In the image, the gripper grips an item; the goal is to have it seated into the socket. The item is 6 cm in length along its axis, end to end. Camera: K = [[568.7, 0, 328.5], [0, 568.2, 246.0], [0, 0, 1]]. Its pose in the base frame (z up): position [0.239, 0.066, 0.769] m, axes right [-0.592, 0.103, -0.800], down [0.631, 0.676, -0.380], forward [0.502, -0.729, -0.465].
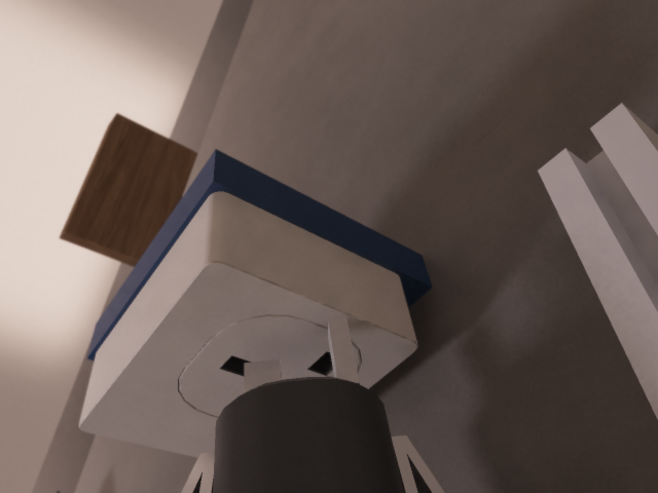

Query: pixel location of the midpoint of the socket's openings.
(269,376)
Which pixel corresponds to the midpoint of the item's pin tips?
(295,362)
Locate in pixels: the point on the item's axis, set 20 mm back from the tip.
(302,439)
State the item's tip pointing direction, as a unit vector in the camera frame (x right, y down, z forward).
[-0.12, -0.63, 0.77]
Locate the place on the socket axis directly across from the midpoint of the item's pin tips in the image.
(270,394)
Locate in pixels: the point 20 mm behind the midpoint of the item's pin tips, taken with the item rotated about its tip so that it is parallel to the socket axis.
(301,443)
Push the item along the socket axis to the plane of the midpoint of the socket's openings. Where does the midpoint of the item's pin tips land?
(294,343)
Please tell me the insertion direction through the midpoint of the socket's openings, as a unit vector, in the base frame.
[0.00, -1.00, 0.00]
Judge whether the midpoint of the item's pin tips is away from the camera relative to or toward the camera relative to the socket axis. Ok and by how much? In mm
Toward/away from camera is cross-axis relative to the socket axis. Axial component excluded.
12.4 mm toward
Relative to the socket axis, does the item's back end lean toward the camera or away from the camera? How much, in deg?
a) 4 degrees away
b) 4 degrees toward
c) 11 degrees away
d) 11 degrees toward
b
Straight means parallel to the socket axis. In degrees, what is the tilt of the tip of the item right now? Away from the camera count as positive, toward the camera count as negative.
+4°
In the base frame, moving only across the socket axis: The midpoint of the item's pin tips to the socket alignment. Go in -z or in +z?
-z
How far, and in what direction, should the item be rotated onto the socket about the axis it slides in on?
37 degrees clockwise
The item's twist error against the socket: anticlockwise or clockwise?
The twist error is anticlockwise.
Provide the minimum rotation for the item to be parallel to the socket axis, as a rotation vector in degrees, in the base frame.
[-2, 0, -4]
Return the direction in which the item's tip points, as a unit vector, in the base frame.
[0.06, -1.00, -0.03]
